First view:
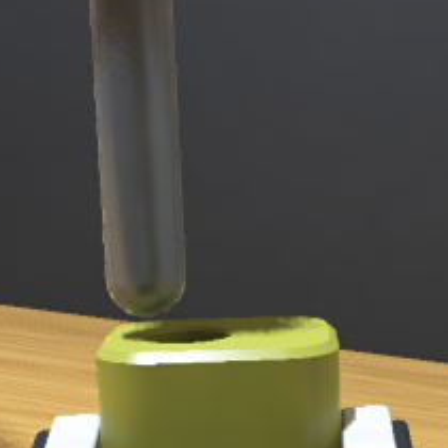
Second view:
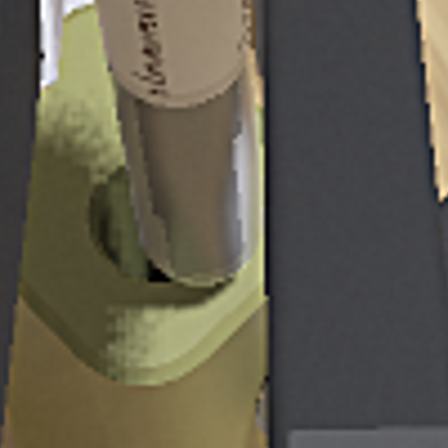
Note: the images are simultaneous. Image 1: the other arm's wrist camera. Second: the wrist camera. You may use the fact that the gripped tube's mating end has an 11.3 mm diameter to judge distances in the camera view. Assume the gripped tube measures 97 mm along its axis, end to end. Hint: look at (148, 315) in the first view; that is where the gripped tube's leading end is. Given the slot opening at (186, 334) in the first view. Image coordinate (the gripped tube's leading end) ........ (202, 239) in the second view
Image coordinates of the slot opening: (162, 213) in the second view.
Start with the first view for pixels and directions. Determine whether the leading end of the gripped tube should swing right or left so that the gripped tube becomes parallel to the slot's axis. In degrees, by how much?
0°

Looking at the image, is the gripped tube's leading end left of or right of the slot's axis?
Left
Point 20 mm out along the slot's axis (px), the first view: (179, 194)
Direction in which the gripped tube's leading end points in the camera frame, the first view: [0.04, 0.99, 0.15]
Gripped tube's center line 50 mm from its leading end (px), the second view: (175, 25)
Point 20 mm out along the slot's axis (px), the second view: (150, 133)
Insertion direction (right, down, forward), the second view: [0.05, 0.54, 0.84]
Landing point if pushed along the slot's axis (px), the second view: (204, 250)
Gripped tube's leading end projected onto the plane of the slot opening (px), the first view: (149, 336)
